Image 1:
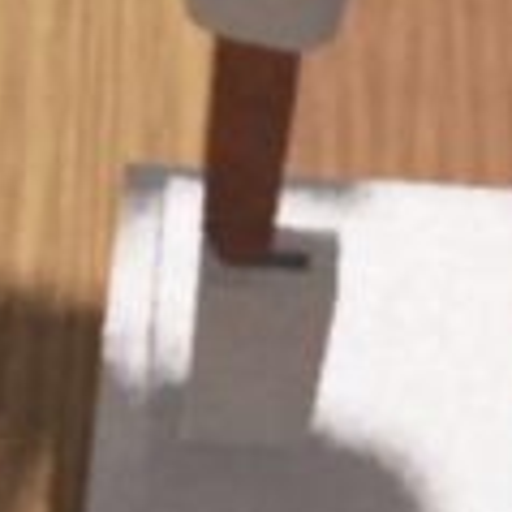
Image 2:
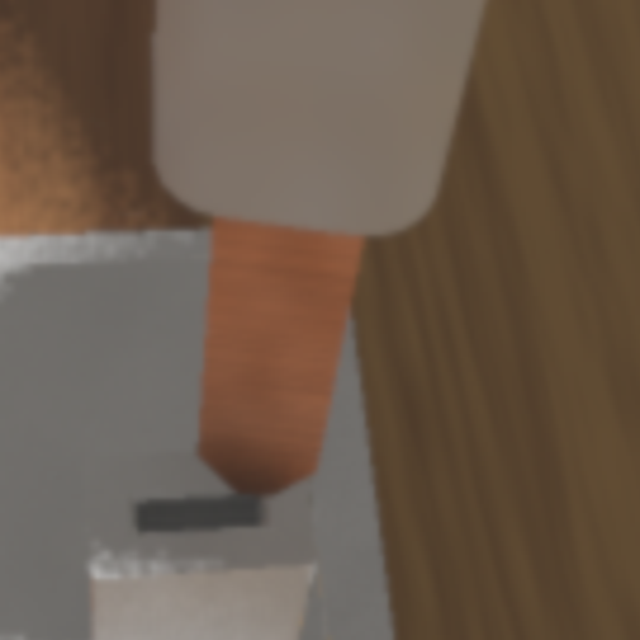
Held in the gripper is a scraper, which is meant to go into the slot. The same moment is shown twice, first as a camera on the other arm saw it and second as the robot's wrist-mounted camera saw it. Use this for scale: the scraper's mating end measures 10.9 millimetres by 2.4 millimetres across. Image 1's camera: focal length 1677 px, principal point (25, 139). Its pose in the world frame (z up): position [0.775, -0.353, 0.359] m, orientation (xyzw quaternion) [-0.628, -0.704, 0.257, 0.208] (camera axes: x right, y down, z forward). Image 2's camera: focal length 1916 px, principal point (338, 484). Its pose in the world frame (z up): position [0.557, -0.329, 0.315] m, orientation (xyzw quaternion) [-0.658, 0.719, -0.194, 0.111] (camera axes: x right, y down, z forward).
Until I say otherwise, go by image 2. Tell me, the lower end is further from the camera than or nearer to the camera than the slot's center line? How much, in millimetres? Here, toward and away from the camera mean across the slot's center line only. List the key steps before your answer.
Image 2: lower end at (253, 489), slot at (199, 510)
Image 1: lower end at (233, 263), slot at (269, 257)
Let g be the gap along the axis, d the offset away from image 2's camera, and s the offset to the right in image 2
s ≈ 4.8 mm
In image 2 it looks 2.4 mm out along the axis: 0.41 g + 0.91 d - 0.03 s = 2.4
In image 1 it looks -1.7 mm out along the axis: 0.57 g - 0.82 d + 0.08 s = -1.7
Solving: g = 0.2 mm, d = 2.7 mm
Answer: 2.7 mm further
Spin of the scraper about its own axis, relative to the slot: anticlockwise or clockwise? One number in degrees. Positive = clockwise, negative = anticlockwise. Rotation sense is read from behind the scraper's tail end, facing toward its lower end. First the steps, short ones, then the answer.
Across its lower end, its midline runs from (235, 487) to (272, 491)
Matched to the slot, that would run from (235, 490) to (272, 488)
So it's rolled about 12° clockwise
Answer: 12
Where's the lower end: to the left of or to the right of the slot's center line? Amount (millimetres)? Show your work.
Lower end at (253, 489), slot at (199, 510)
Gap along the axis ≈ 0.2 mm
Pushed straight in, it lands at (253, 490)
Its miss has a component of 51.7 px to the right
Scale that way ≈ 10.66 px/mm
Offset = 51.7 / 10.66 = 4.8 mm
Answer: 4.8 mm right
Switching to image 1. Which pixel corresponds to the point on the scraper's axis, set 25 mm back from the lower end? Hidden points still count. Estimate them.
(245, 160)
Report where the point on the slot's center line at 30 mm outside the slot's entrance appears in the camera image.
(287, 130)
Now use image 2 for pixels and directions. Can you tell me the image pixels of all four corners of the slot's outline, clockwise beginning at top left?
(134, 498), (261, 490), (264, 523), (136, 530)
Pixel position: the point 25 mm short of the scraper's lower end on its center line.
(270, 362)
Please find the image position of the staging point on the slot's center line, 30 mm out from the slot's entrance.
(210, 356)
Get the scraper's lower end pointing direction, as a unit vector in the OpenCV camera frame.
[-0.10, 0.42, 0.90]
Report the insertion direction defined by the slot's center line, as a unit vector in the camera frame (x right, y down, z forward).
[-0.10, 0.42, 0.90]
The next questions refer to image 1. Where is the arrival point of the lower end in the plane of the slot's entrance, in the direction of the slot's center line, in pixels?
(233, 263)
